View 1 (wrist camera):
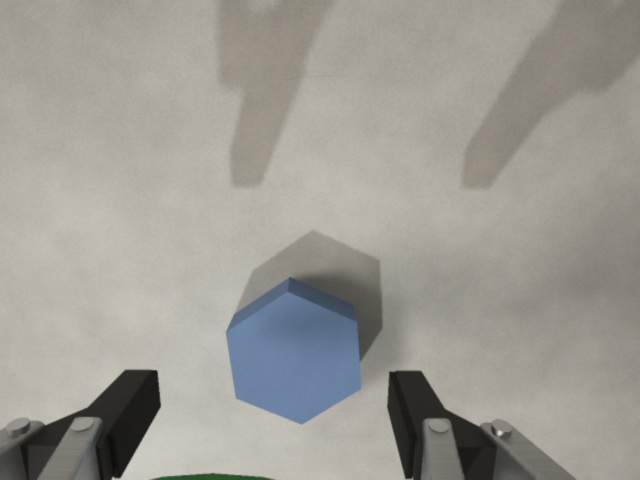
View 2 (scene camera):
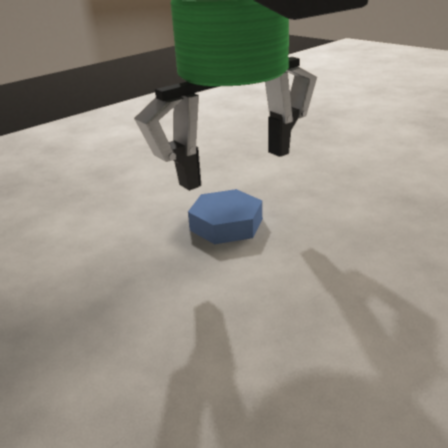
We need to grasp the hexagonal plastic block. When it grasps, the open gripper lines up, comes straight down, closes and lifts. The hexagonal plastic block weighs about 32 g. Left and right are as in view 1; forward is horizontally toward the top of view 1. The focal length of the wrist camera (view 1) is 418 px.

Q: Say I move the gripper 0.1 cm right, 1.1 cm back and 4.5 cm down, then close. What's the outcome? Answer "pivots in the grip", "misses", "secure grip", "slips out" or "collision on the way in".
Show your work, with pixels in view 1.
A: Open fingertips: [205, 348] and [372, 349]
Their height above the table: 0.4 cm
Way in: clear.
The fingers overlap it by 1.2 cm from their tips.
Width at the pads: 5.0 cm
Once gripped, the pads press on it head-on.
Weight: about 32 g
Center of mass: [295, 350], 0.1 cm horizontally from the middle of where it's gripped
The pads can hold that.
Answer: secure grip

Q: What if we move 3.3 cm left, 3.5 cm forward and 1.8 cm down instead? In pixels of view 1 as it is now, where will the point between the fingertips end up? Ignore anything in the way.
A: [176, 262]

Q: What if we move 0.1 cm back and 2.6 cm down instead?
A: [281, 349]

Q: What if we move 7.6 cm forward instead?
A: [266, 132]

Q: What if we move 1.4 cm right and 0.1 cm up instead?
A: [319, 389]

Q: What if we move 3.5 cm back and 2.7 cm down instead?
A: [283, 426]

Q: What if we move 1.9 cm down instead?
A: [279, 356]
